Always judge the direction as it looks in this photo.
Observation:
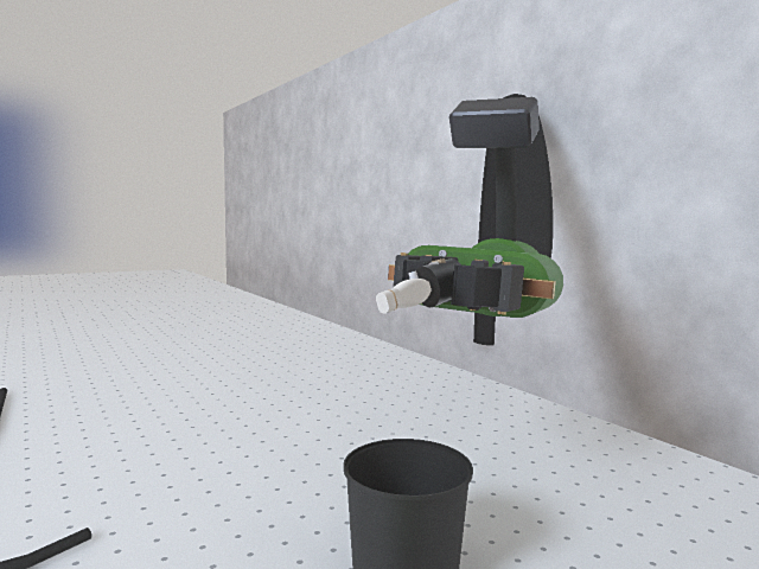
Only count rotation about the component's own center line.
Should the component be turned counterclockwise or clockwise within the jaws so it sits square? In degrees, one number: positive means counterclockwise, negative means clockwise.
-19
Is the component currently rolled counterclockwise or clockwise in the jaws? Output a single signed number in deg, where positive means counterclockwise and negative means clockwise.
19
